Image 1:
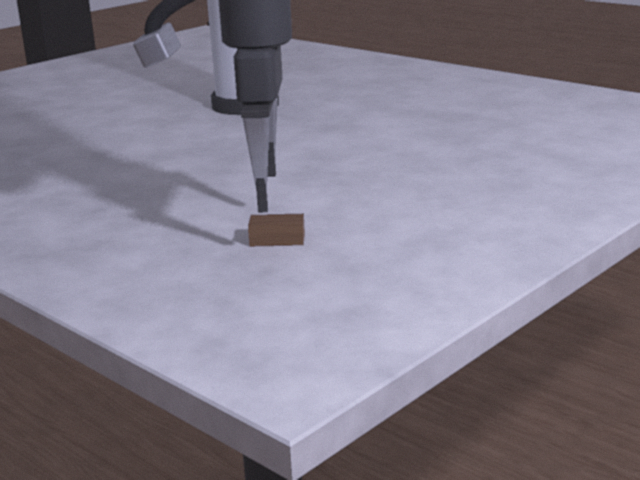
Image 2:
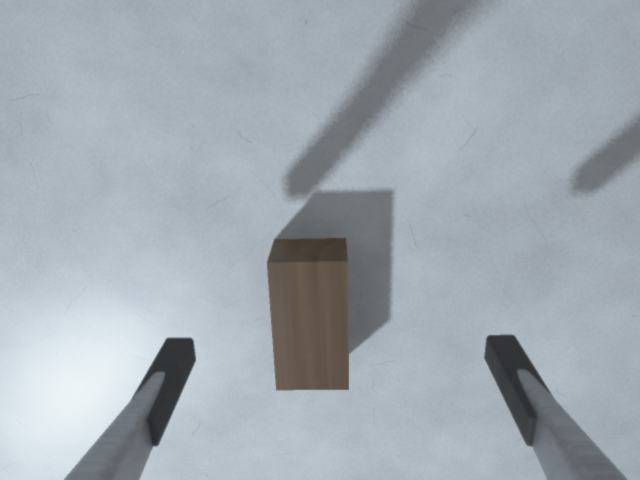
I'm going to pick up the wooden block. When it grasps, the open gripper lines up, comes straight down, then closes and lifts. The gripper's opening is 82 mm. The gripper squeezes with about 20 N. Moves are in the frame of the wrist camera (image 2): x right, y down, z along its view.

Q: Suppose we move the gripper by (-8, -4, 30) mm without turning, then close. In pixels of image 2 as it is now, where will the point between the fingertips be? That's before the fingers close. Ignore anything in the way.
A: (313, 316)

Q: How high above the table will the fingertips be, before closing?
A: 13 mm

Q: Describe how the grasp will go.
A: It's held firmly, and lifts cleanly.

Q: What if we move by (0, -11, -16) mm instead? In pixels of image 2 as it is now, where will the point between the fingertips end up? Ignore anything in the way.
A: (341, 320)

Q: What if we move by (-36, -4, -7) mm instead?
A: (205, 337)

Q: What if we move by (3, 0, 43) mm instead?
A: (343, 323)

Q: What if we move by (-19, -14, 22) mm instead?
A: (279, 290)

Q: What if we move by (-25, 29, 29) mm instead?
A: (262, 415)

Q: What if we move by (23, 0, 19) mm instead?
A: (406, 335)

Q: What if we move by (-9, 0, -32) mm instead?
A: (302, 379)
